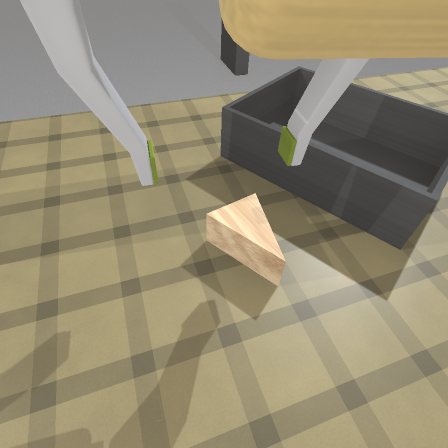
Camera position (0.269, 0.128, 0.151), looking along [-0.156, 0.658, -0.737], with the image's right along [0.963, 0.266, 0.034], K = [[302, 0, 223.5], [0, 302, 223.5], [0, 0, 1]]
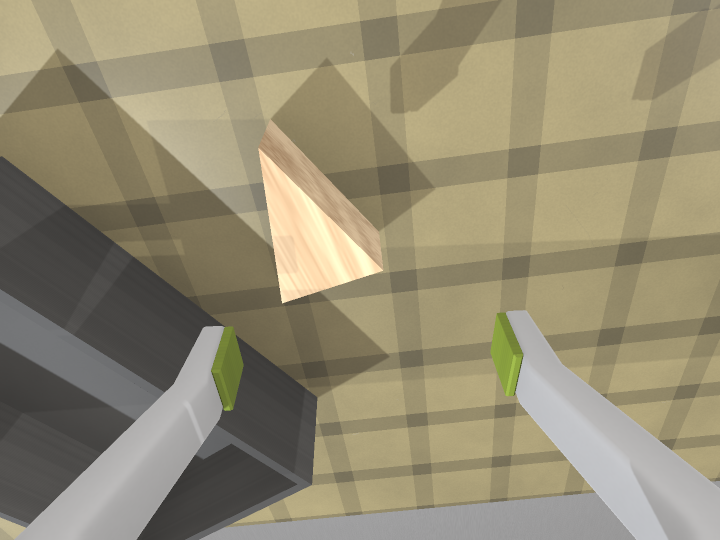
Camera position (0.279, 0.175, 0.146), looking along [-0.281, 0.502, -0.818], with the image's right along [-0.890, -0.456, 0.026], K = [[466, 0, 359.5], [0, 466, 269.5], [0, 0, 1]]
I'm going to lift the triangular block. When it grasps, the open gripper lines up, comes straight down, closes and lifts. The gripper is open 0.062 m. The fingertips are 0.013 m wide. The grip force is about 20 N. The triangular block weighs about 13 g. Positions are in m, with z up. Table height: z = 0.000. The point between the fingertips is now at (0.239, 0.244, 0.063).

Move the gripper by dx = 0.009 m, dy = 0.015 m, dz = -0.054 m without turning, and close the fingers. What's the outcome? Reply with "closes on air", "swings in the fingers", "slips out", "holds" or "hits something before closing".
holds

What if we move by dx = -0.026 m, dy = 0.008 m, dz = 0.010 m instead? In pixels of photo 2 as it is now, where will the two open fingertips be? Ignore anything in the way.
(321, 427) and (569, 414)

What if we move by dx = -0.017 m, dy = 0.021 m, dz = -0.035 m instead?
(286, 327) and (469, 318)

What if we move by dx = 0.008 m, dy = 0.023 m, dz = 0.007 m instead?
(175, 416) and (420, 404)

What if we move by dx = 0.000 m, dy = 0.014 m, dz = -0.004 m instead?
(224, 368) and (457, 357)

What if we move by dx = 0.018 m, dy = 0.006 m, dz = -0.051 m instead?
(207, 230) and (396, 220)
